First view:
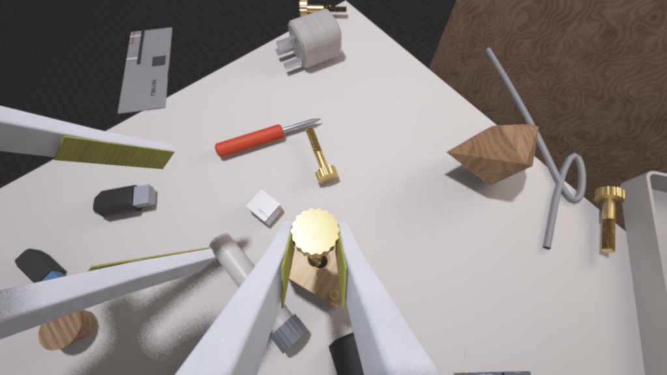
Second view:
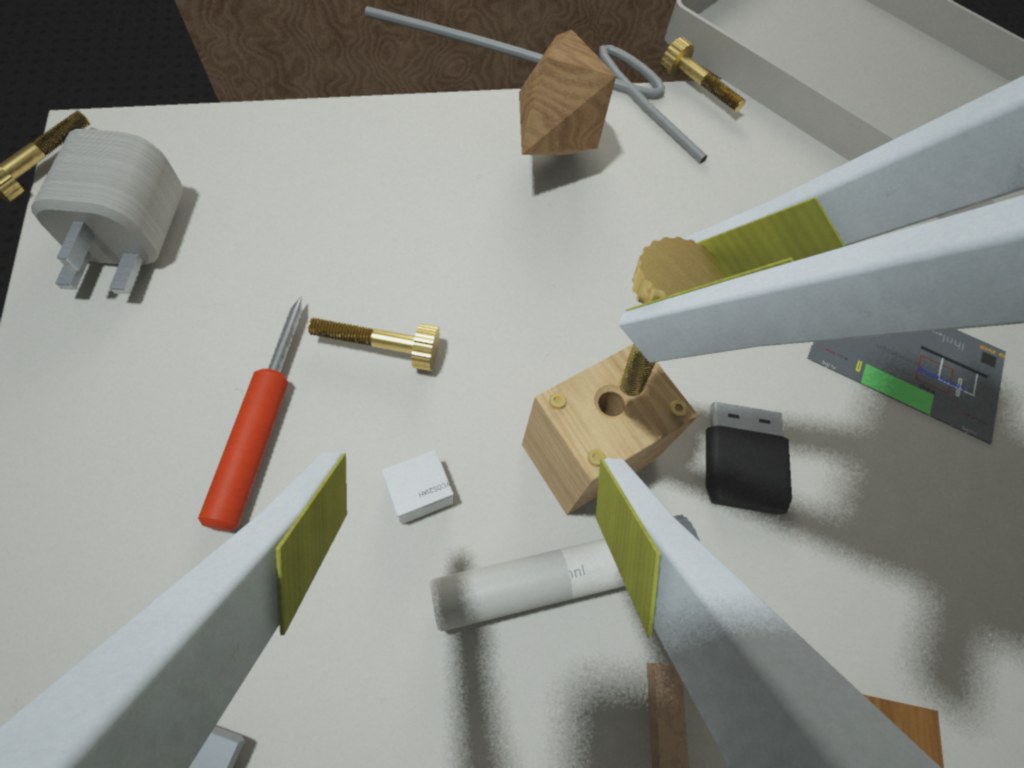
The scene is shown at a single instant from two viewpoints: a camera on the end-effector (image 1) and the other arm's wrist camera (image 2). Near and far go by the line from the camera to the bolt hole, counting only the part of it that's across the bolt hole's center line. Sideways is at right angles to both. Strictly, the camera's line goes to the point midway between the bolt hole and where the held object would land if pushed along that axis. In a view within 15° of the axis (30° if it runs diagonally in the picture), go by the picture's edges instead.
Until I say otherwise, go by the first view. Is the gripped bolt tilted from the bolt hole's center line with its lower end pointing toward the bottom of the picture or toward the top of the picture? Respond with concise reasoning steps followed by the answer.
Lower end at (314, 260)
50 mm back along its center line: (315, 233)
If it were straight, that would be at (306, 243)
The difference has a component of 10.3 px toward the top of the picture
At about 2.44 px/mm, that's 10.3 / 2.44 = 4.2 mm
Its upper end leans asin(4.2 / 50) = 5° that way, so its lower end points toward the bottom of the picture
Answer: Down

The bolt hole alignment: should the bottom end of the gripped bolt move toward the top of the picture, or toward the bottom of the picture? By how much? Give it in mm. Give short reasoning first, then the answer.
Lower end at (314, 260), bolt hole at (320, 260)
Gap along the axis ≈ 19.5 mm
Pushed straight in, it lands at (316, 264)
Its miss has a component of 3.6 px toward the bottom of the picture
Scale that way ≈ 1.61 px/mm
Offset = 3.6 / 1.61 = 2.2 mm
Answer: Up, 2.2 mm

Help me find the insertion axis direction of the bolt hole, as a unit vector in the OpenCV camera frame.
[0.00, 0.38, 0.93]

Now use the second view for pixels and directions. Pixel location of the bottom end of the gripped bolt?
(631, 386)

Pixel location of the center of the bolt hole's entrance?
(612, 401)

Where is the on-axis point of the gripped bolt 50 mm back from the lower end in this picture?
(676, 276)

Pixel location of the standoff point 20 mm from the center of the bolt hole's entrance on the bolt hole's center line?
(627, 376)

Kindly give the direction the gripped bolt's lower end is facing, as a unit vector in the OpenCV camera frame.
[-0.04, 0.52, 0.86]

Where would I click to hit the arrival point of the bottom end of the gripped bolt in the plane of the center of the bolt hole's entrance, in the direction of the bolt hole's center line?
(615, 410)
